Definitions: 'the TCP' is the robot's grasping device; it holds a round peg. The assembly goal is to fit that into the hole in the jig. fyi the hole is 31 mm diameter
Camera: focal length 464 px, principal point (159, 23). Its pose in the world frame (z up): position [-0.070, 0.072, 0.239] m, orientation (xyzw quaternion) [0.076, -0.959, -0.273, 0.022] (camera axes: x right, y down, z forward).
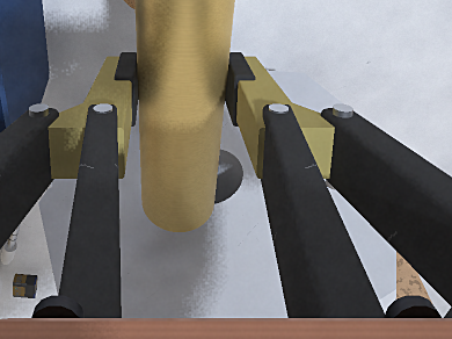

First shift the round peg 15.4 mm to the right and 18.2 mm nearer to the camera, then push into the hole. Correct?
Not yet. That move goes the wrong way. Swing the round peg's tail end 13.0 degrees to the left and 3.7 degrees further from the camera, pivoting on its tip. Move the round peg 15.4 mm to the right and 18.2 mm further from the camera. Then slide it straight in.
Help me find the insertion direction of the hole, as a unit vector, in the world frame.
[-0.38, 0.92, 0.00]
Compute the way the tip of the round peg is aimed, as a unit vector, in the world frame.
[-0.16, 0.99, -0.02]
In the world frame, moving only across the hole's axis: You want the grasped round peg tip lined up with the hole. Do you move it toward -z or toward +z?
-z
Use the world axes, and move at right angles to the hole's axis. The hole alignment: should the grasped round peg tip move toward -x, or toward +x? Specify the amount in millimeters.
-x, 11.0 mm
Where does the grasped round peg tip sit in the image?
(177, 198)
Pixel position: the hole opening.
(208, 175)
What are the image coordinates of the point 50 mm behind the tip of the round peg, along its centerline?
(181, 106)
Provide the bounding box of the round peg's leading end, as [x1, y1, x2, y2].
[141, 169, 214, 232]
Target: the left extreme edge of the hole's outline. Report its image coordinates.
(175, 185)
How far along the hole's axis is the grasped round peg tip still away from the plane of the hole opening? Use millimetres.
13.6 mm
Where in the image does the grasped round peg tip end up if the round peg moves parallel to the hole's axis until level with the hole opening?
(184, 219)
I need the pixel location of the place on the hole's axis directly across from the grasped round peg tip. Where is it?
(203, 154)
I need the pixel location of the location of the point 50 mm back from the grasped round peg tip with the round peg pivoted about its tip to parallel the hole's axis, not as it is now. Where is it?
(147, 107)
